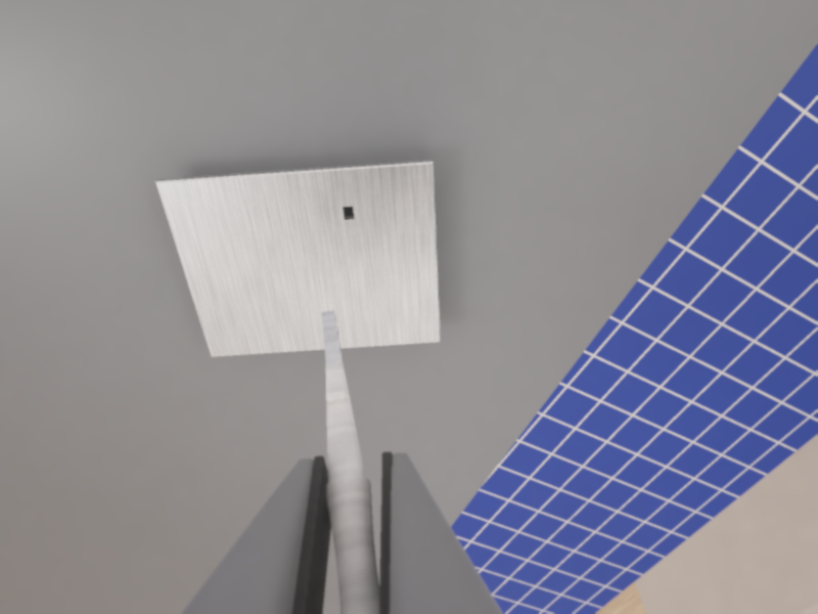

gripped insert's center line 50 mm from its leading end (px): (358, 578)

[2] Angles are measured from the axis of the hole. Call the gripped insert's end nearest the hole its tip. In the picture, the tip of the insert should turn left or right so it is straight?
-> right
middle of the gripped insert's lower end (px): (329, 317)
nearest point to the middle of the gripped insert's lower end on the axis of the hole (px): (327, 304)
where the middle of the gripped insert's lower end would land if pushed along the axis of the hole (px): (349, 223)
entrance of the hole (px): (348, 213)

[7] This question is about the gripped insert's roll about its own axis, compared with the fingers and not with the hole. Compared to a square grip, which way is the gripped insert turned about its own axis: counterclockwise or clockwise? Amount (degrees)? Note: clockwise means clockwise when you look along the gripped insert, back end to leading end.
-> clockwise, 1.1 deg

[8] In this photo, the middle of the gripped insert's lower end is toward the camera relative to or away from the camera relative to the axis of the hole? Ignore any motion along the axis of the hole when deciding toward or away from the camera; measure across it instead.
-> away

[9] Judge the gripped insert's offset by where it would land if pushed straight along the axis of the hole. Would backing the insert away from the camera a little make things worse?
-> Yes

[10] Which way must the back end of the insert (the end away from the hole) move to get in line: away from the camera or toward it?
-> Toward it
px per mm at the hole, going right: 3.6
